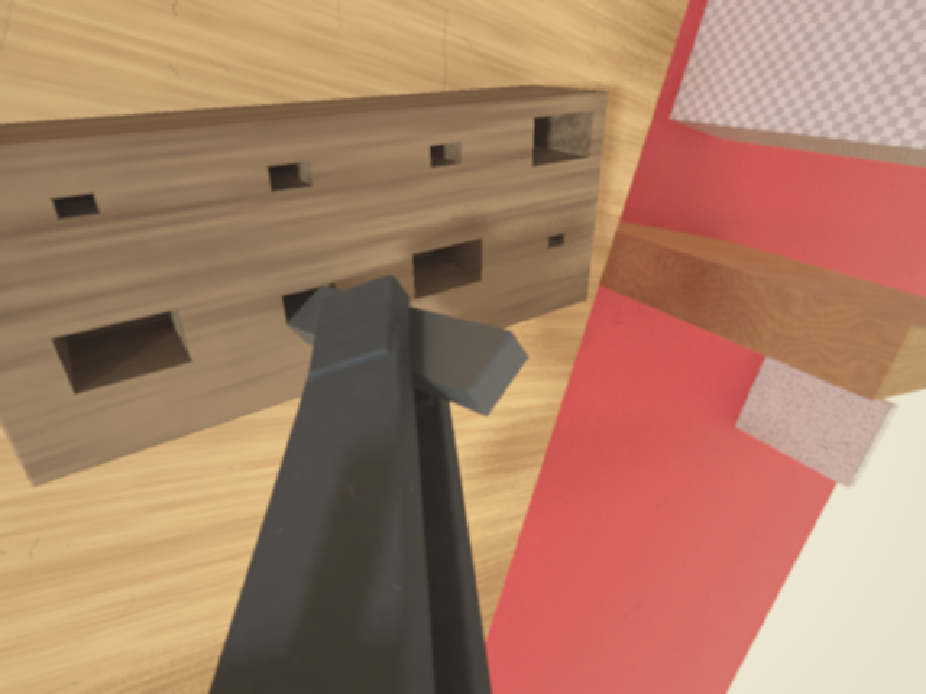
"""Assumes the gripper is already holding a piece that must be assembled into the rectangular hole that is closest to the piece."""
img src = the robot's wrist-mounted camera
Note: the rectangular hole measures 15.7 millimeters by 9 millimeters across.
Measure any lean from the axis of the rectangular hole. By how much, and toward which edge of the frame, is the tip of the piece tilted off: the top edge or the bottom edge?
10° toward the bottom edge
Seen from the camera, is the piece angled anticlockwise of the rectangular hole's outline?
Yes
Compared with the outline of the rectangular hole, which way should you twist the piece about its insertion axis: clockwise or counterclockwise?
Twist it clockwise.
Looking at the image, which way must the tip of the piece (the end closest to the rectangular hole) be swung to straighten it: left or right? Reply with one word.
right
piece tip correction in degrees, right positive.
8
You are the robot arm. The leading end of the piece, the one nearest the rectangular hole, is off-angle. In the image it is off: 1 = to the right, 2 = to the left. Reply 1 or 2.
2
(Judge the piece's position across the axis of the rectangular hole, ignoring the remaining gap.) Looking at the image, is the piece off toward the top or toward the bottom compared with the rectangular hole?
It's off toward the bottom of the image.
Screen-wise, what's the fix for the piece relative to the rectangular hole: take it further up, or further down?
Take it further up on the screen.
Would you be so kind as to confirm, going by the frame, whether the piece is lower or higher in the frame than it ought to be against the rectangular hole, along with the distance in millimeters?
Lower, 2.3 mm
